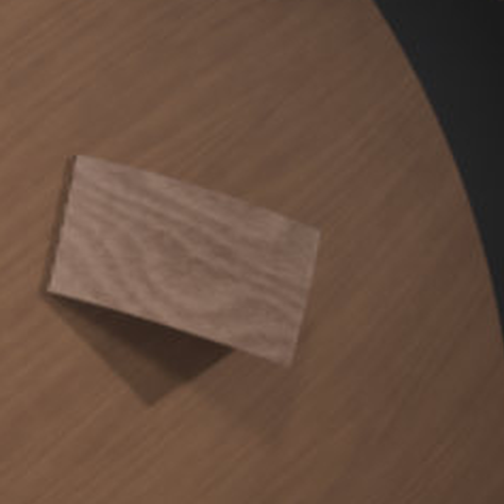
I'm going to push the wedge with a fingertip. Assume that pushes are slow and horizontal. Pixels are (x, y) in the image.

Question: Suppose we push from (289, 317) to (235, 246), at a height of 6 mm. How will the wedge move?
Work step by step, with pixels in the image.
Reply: In the image, it goes mostly up.
The center of mass is at (208, 267). Projected to the push's height, it's at (200, 266).
The push's line passes right of the center of mass.
Pushing up, right of the center of mass, turns it counterclockwise.
Answer: It slides, and turns counterclockwise by about 15° (seen from above).
